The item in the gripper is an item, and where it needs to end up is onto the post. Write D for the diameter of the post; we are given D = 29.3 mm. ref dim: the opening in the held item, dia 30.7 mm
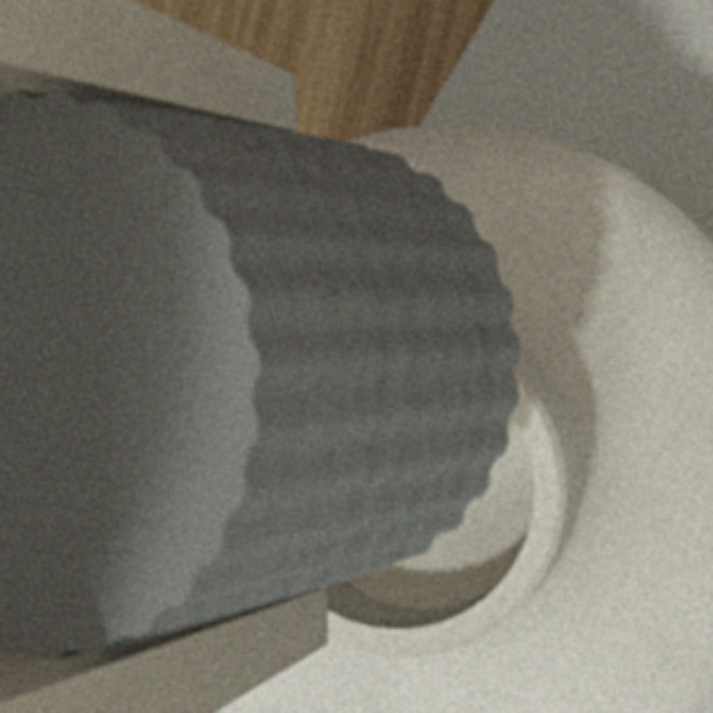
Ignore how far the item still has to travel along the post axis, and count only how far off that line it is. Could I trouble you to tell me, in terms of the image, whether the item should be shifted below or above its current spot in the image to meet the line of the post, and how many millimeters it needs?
Below, 11.8 mm

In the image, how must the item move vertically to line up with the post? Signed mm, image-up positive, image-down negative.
-11.8 mm

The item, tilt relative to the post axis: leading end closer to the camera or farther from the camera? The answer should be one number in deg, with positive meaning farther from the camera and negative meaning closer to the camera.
-19

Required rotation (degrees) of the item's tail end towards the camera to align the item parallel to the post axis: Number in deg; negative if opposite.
19

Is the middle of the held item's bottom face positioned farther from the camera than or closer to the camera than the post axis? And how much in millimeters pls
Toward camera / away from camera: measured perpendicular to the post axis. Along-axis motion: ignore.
farther, 0.8 mm

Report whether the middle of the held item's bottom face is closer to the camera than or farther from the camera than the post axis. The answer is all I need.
farther
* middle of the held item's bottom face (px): [332, 359]
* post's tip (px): [396, 490]
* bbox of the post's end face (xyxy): [236, 327, 558, 653]
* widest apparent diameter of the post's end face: 326 px
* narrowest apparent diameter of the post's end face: 319 px
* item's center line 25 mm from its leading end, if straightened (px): [205, 365]
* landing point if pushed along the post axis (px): [357, 358]
